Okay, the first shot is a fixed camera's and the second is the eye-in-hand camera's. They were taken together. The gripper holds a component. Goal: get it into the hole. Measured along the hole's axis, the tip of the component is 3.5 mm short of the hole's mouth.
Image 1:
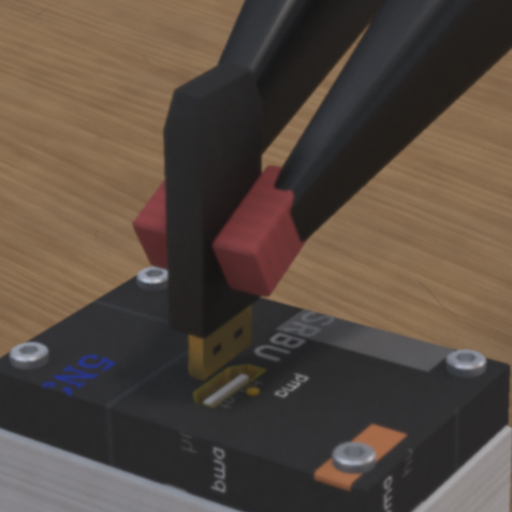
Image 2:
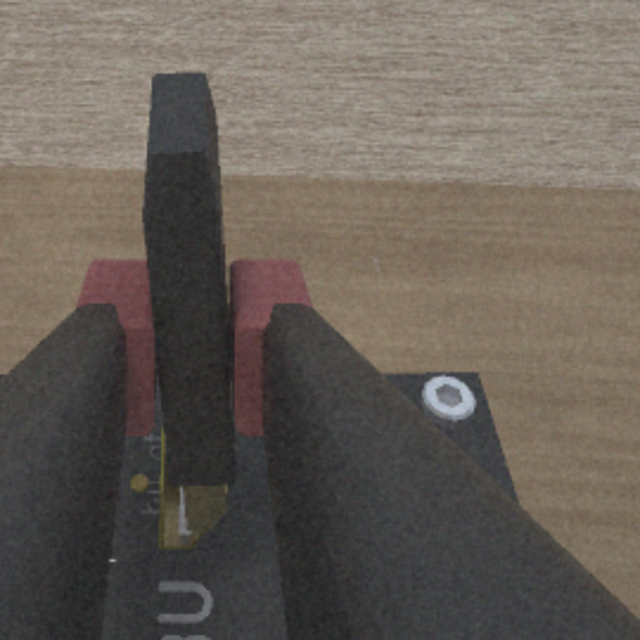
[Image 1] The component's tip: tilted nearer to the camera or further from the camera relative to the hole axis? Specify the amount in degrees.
further, 4°

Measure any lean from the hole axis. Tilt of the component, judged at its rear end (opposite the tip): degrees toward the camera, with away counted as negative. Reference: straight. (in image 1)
4°
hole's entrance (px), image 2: (185, 484)
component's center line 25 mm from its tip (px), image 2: (193, 310)

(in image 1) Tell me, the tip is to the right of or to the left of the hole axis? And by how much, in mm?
left, 1 mm
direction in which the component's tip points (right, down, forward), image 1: [0.02, 0.88, 0.48]

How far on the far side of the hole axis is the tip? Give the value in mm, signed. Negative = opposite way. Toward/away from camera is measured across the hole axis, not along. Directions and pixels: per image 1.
2

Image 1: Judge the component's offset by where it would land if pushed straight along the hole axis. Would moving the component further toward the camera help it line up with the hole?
Yes
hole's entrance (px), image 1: (225, 384)
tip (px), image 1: (216, 359)
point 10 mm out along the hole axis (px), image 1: (223, 330)
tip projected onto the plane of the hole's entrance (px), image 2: (206, 493)
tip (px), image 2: (206, 474)
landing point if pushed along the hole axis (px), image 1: (217, 377)
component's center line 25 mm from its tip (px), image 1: (214, 226)
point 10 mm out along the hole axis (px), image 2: (184, 427)

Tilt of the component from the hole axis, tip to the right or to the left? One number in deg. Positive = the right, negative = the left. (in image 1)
-1
